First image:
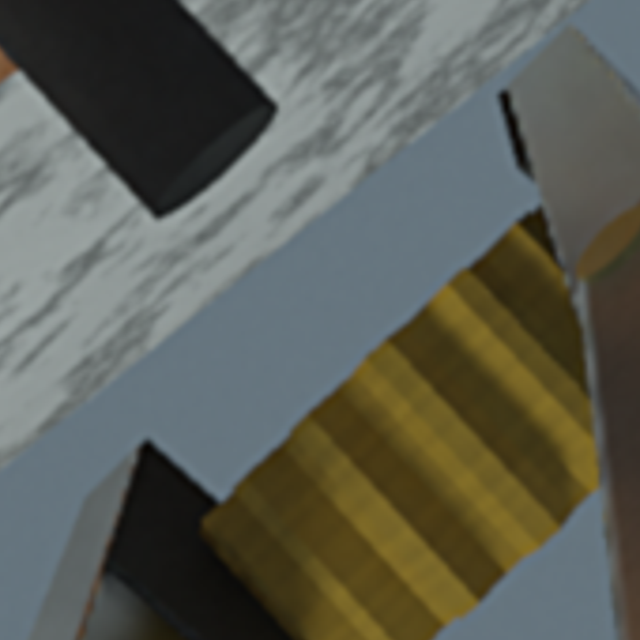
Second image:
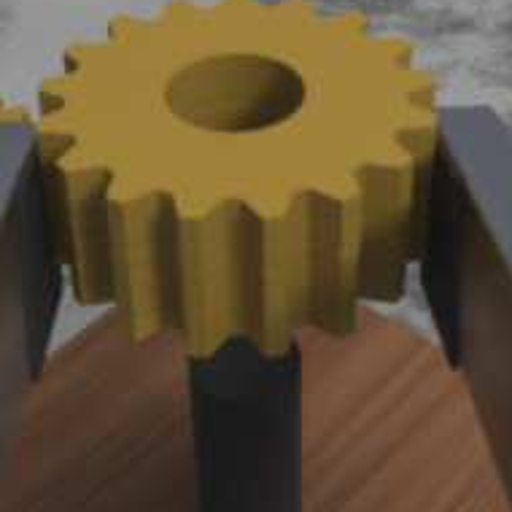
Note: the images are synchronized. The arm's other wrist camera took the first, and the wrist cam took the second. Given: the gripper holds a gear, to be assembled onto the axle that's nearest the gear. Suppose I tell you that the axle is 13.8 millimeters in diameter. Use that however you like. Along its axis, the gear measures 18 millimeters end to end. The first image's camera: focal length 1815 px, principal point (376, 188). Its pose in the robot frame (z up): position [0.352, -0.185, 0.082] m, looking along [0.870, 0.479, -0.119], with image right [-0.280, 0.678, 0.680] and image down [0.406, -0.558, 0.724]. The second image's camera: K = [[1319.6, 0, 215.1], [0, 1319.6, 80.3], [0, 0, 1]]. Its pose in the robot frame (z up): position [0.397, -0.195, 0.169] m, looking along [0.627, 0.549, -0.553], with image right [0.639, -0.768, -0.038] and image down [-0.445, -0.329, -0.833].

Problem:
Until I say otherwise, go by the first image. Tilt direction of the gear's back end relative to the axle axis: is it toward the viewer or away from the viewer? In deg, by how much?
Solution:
0 deg
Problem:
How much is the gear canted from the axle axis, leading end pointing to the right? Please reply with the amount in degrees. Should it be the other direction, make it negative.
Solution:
0
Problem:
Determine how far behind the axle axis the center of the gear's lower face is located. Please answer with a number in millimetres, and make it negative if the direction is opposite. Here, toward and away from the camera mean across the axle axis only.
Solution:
0
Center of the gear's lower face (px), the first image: (392, 351)
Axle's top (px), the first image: (216, 161)
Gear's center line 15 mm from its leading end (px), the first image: (520, 490)
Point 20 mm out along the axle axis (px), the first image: (383, 341)
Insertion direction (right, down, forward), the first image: [-0.68, -0.72, 0.12]
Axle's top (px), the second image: (244, 358)
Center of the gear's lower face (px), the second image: (239, 222)
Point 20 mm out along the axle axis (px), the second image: (239, 229)
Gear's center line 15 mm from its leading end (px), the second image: (235, 111)
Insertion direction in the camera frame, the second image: [0.04, 0.83, 0.55]
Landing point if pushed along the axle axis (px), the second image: (244, 358)
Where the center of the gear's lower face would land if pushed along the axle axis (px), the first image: (216, 161)
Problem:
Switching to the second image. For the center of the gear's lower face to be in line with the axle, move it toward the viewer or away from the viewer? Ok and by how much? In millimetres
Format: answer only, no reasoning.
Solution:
0 mm
